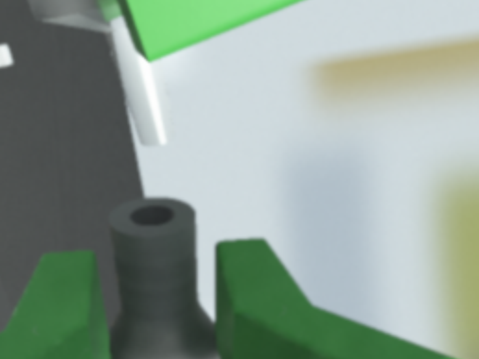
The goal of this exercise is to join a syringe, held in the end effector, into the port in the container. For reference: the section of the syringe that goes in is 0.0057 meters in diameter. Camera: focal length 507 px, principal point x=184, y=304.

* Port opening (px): x=152, y=215
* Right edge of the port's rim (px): x=175, y=213
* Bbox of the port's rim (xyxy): [129, 205, 175, 226]
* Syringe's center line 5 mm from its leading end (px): x=147, y=99
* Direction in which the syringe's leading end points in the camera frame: [0.21, 0.78, 0.59]
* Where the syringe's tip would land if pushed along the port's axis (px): x=163, y=213
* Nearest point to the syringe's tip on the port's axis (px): x=146, y=141
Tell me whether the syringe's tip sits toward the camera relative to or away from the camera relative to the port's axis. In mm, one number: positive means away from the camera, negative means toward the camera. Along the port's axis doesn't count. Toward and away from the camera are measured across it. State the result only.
0.3
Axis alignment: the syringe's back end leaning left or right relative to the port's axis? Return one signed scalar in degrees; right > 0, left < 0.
-10
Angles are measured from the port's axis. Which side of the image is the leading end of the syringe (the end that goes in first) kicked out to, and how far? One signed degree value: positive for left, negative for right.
-10°
